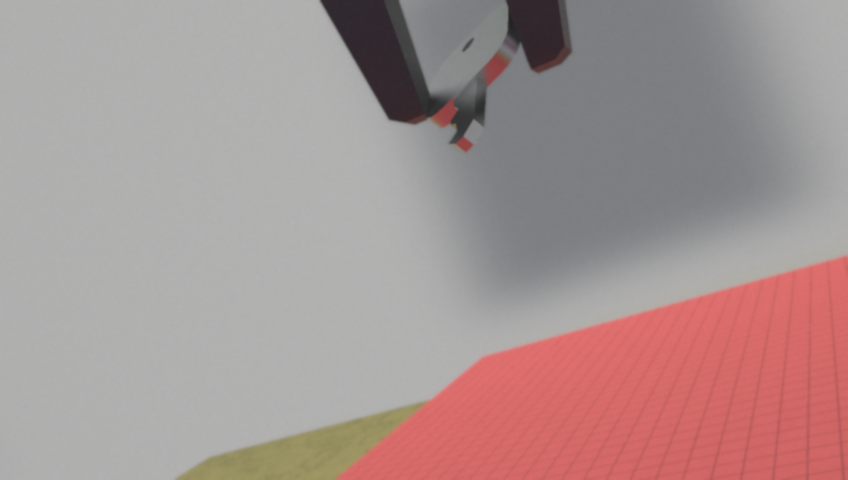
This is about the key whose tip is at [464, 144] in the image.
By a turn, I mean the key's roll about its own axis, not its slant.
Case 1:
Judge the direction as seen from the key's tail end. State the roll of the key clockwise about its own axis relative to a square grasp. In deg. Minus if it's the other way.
22
